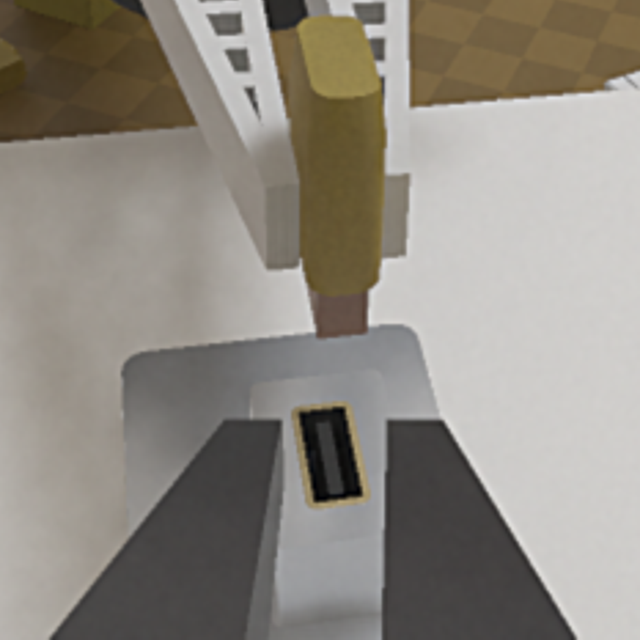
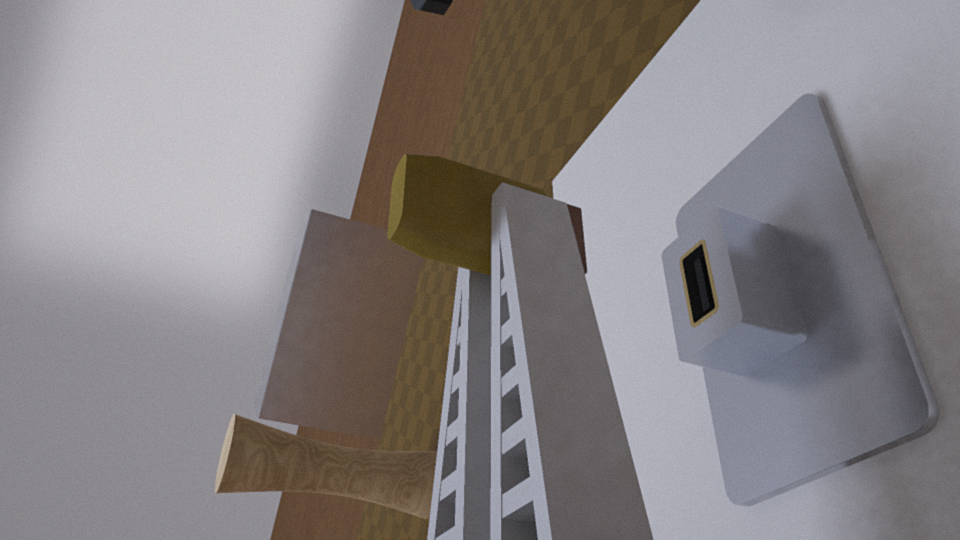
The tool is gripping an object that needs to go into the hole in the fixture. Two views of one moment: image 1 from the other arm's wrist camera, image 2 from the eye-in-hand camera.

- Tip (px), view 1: [332, 294]
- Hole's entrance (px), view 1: [329, 453]
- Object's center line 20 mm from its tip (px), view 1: [335, 163]
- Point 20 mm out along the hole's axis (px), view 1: [332, 342]
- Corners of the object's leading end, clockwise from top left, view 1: [299, 255], [347, 250], [368, 335], [316, 341]
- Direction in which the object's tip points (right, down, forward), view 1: [-0.04, 0.85, 0.52]
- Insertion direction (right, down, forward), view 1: [-0.04, 0.85, 0.52]
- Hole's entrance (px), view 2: [698, 283]
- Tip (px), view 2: [576, 248]
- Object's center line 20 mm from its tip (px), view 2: [477, 219]
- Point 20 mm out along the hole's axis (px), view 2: [612, 257]
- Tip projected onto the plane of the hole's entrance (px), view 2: [698, 283]
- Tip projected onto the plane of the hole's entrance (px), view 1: [329, 452]
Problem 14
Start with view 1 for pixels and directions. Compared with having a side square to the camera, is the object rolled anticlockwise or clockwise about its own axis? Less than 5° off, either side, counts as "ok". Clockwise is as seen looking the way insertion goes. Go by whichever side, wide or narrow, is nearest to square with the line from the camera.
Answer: Anticlockwise
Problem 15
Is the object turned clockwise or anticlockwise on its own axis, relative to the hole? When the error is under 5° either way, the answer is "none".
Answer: none
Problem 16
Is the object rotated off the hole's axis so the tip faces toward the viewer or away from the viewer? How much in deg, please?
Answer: 0°
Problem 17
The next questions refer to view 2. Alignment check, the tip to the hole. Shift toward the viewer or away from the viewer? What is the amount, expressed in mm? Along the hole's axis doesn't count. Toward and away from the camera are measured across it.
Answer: 0 mm
